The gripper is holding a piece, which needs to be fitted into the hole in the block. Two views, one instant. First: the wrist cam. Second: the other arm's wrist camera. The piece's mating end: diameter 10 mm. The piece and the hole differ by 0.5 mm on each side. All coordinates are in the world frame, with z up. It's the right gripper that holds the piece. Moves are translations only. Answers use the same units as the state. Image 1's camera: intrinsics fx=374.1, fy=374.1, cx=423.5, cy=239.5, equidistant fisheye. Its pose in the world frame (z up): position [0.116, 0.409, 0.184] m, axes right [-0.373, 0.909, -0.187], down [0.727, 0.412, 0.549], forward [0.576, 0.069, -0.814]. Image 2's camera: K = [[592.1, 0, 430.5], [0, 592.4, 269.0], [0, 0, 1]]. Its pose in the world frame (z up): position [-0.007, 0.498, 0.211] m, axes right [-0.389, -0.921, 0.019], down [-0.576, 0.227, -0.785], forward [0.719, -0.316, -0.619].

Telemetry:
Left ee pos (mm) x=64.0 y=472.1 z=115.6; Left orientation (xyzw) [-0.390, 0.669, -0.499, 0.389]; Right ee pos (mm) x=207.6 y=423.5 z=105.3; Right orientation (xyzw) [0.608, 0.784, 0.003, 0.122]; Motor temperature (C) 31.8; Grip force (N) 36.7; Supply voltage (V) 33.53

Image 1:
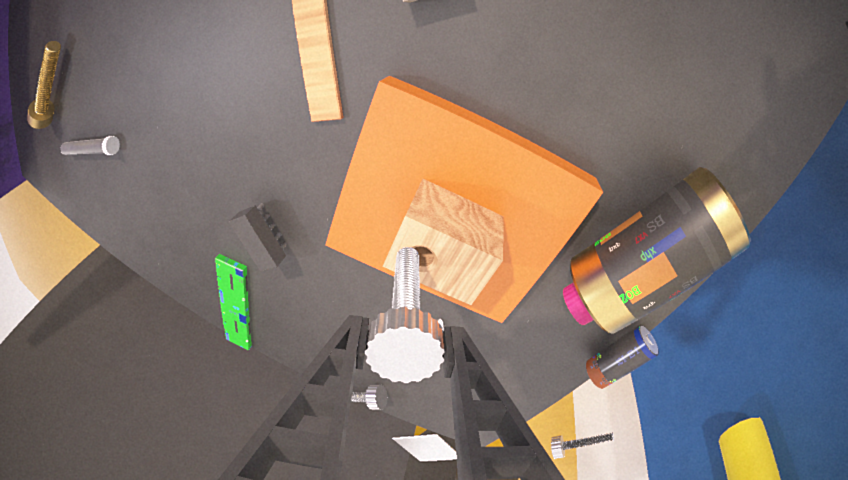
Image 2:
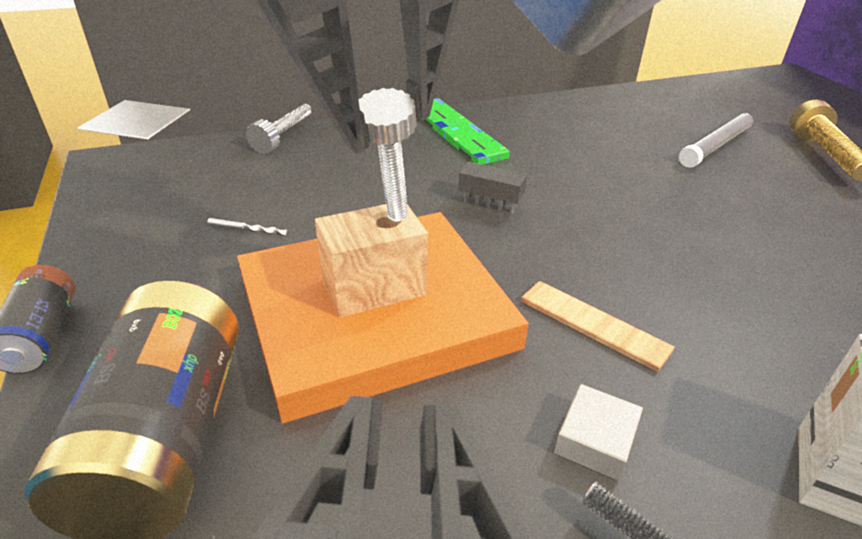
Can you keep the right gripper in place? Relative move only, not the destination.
x=0.0 y=0.0 z=0.0
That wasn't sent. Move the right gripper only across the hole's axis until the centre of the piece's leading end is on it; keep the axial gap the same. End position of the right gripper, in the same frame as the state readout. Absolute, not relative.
x=207.1 y=429.5 z=105.3
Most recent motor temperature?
31.8 C
